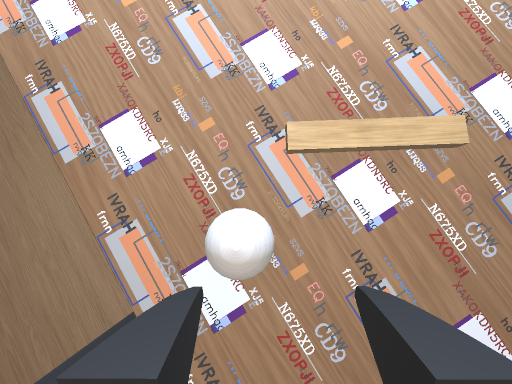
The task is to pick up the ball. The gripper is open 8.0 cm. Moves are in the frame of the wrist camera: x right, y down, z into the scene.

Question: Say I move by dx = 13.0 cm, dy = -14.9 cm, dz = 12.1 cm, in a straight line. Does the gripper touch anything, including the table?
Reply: No.

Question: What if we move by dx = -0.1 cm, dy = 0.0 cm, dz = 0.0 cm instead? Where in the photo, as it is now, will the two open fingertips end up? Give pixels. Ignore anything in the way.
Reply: [200, 291] and [352, 290]

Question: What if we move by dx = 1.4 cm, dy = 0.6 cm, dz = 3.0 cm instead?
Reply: [234, 279] and [355, 279]
